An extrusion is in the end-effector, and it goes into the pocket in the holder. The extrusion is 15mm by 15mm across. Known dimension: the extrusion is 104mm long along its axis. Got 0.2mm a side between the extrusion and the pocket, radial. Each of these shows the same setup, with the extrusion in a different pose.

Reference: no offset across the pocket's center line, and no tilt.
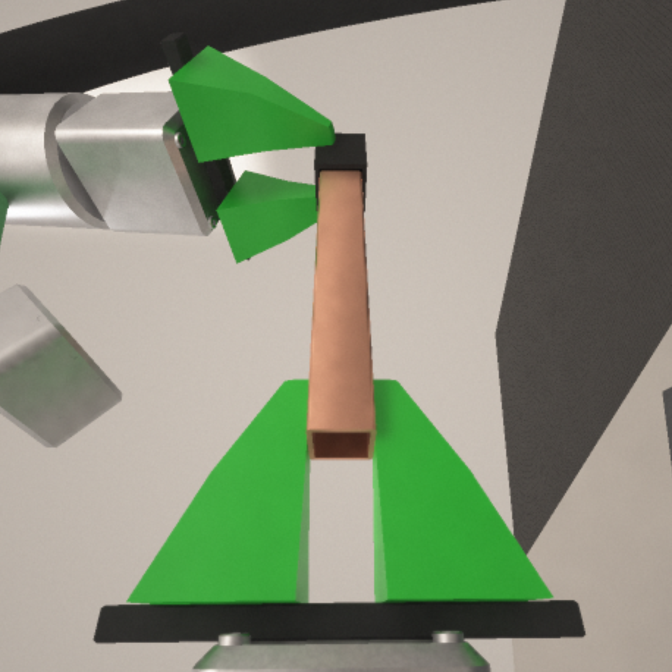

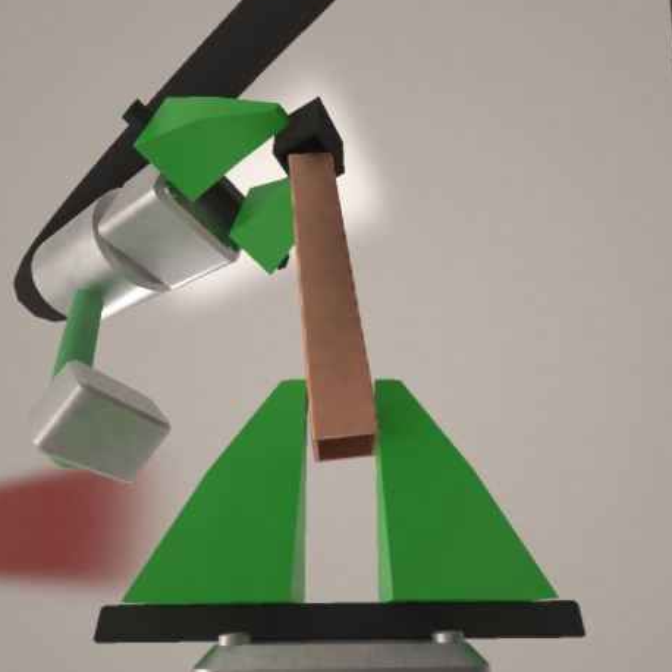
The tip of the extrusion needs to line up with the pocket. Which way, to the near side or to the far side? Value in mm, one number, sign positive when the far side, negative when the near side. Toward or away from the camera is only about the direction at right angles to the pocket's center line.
-1.4

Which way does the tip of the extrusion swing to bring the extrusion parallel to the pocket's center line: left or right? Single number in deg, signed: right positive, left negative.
6

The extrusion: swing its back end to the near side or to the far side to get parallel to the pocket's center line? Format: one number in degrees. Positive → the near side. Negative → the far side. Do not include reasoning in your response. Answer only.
3

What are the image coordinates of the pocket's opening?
(309, 163)

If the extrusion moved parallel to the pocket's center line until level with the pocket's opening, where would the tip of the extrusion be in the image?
(311, 167)

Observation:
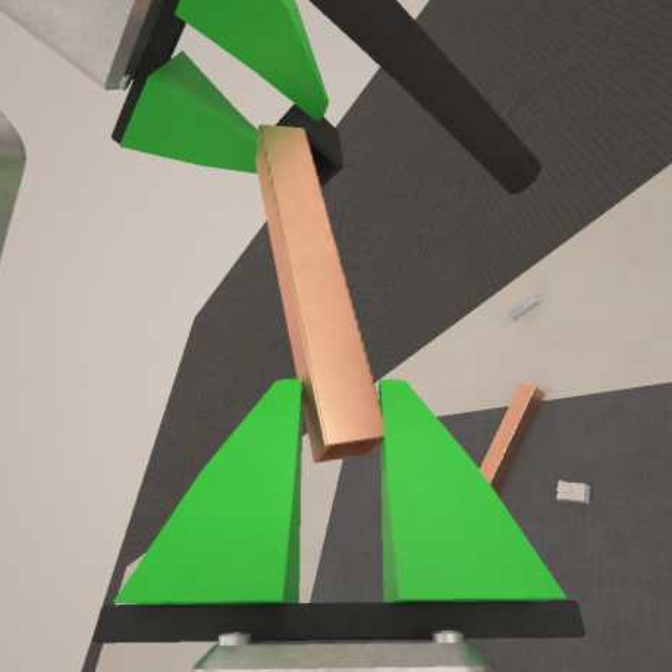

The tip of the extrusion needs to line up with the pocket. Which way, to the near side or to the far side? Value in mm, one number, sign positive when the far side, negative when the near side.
8.6

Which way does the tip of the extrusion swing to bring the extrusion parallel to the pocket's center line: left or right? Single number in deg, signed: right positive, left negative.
8

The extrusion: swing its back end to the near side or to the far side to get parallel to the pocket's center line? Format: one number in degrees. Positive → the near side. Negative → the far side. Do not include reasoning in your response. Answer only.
7

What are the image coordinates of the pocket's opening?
(306, 168)

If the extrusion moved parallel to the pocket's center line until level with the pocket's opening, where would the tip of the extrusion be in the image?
(279, 143)
